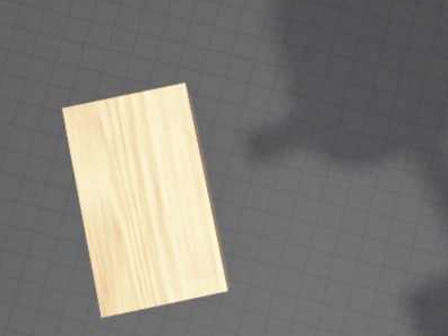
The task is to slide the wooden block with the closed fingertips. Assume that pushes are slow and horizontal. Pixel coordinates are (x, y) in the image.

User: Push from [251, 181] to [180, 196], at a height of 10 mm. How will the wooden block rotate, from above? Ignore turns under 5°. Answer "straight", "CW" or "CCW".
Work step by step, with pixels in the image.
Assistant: In the image, it goes mostly left.
The center of mass is at [150, 201].
The push's line passes through the center of mass.
Pushing left, through the center of mass, slides it with almost no turn.
Answer: straight
